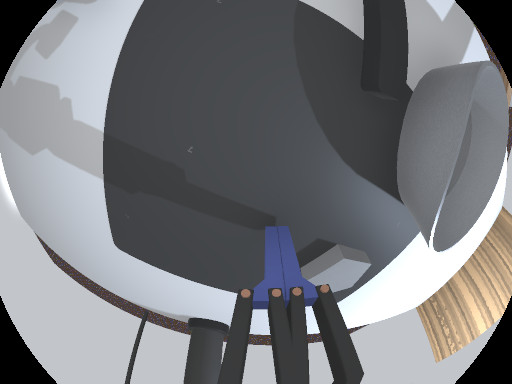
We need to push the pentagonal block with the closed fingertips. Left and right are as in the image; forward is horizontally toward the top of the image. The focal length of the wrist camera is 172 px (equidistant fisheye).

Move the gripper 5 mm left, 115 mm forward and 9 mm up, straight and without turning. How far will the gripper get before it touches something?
All the way

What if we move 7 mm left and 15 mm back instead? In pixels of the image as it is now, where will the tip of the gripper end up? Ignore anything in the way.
[265, 245]
